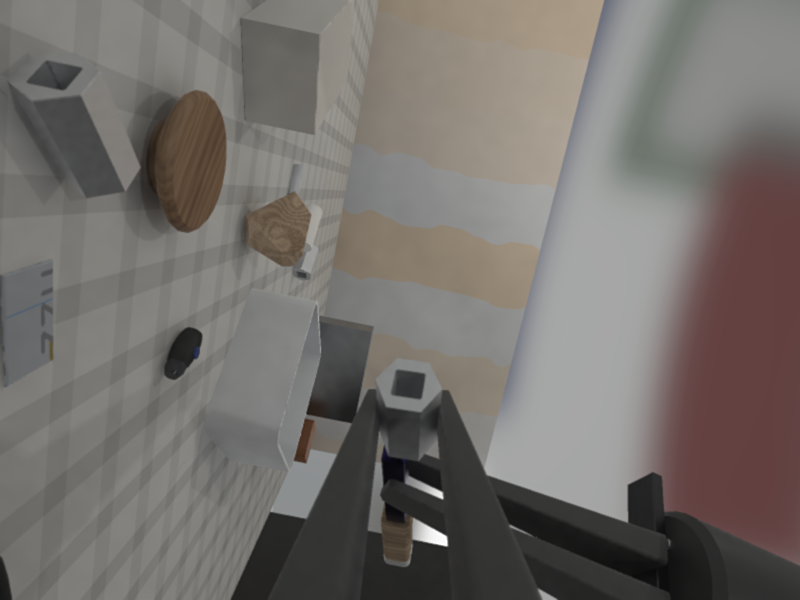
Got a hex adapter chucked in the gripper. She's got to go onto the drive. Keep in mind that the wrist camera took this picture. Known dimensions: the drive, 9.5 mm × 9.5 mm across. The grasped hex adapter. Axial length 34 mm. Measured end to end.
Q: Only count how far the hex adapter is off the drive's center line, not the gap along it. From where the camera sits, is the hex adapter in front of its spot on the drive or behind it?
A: in front
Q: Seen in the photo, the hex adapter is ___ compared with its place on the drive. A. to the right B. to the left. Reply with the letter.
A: A
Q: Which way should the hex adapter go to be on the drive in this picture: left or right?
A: left
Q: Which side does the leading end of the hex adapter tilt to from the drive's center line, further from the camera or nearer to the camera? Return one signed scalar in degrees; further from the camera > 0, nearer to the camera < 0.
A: 0
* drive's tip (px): (394, 449)
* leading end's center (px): (407, 435)
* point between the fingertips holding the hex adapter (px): (408, 406)
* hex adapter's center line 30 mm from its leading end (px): (408, 390)
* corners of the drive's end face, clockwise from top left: (386, 438), (406, 441), (403, 460), (383, 457)
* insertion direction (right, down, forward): [0.01, 0.67, 0.74]
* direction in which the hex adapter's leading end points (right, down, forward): [0.01, 0.67, 0.74]
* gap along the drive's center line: 13.8 mm
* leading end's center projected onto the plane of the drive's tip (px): (407, 452)
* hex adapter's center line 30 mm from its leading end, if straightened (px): (408, 390)
